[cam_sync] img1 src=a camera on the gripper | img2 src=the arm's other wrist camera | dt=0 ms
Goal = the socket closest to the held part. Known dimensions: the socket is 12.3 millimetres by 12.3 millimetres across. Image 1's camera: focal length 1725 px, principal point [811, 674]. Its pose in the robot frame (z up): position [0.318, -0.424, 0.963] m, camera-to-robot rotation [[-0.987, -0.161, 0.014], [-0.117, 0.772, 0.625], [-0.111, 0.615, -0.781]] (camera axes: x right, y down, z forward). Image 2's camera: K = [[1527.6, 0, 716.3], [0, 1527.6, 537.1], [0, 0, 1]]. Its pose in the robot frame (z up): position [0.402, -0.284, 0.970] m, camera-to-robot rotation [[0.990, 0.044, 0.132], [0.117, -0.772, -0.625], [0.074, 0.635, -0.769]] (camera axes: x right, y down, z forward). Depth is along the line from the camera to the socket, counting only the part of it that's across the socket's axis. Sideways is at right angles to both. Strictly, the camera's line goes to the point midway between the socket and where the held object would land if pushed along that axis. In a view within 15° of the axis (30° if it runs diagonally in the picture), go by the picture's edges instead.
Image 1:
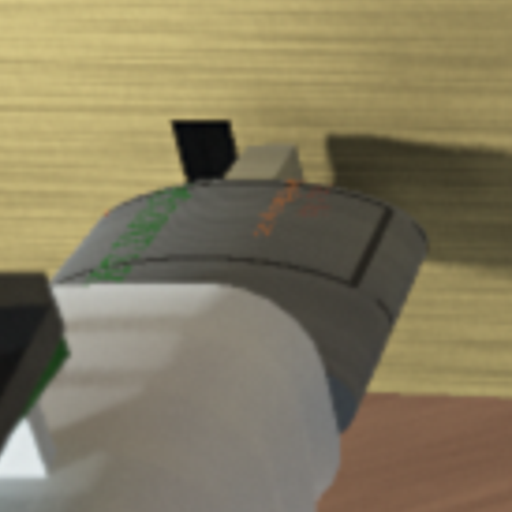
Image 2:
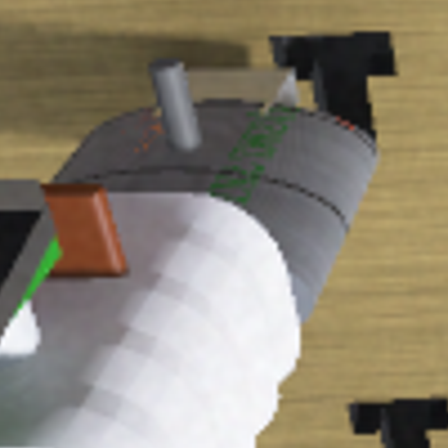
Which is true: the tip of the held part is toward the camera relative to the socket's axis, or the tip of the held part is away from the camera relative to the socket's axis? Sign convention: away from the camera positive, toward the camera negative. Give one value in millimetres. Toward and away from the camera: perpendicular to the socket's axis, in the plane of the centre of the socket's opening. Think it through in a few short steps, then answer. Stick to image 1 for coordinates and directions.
Image 1: tip at [286, 200], socket at [215, 184]
Image 2: tip at [252, 118], socket at [340, 91]
Let g be the gap along the axis, d the offset away from image 1's camera, and s the offset to the right in image 1
s ≈ 5.3 mm
In image 1 it looks -3.3 mm out along the axis: 0.55 g + 0.84 d - 0.02 s = -3.3
In image 2 it looks 5.4 mm out along the axis: 0.42 g - 0.83 d - 0.37 s = 5.4
Solving: g = 4.4 mm, d = -6.7 mm
Answer: -6.7

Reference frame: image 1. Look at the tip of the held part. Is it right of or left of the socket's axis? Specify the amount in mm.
right, 5.3 mm

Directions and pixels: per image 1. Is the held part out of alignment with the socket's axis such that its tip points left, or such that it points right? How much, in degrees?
left, 4 deg
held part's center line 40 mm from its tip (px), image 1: [144, 430]
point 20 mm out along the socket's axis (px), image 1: [124, 278]
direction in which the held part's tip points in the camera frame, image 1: [0.02, -0.63, 0.78]
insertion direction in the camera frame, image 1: [0.11, -0.61, 0.78]
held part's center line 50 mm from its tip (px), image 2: [84, 389]
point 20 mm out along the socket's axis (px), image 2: [315, 178]
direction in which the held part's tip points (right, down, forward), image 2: [0.02, -0.63, 0.78]
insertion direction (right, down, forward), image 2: [-0.07, -0.63, 0.77]
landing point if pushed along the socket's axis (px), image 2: [258, 100]
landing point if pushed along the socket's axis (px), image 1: [302, 181]
